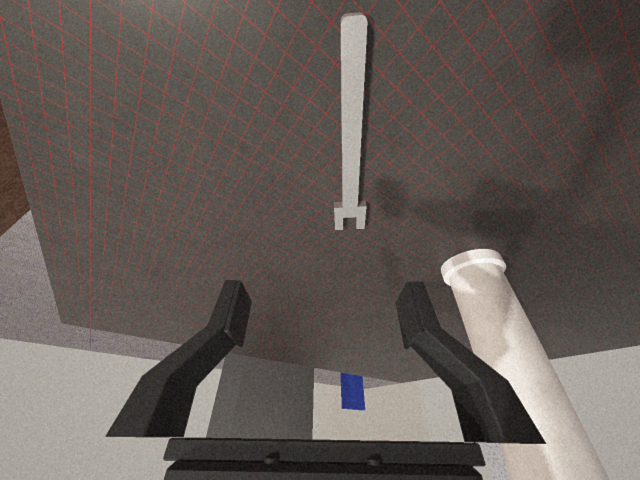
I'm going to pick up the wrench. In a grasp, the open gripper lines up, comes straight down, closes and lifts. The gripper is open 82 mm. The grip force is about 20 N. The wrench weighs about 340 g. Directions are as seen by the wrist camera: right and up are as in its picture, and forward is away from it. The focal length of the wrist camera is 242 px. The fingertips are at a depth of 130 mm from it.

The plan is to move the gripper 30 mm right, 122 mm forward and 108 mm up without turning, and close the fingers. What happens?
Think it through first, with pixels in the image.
Open fingertips: (310, 163) and (389, 163)
Their height above the table: 3 mm
Way in: clear.
The fingers overlap it by 7 mm from their tips.
Width at the pads: 18 mm
Once gripped, the pads press on it head-on.
Weight: about 340 g
Center of mass: (350, 164), 1 mm horizontally from the middle of where it's gripped
The pads can hold that.
Answer: It's held firmly, and lifts cleanly.

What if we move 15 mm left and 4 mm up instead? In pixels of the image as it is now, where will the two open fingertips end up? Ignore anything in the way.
(219, 283) and (371, 284)

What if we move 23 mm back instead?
(232, 302) and (417, 303)

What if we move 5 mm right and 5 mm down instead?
(256, 300) and (409, 301)

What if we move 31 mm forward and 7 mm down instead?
(261, 291) and (384, 292)
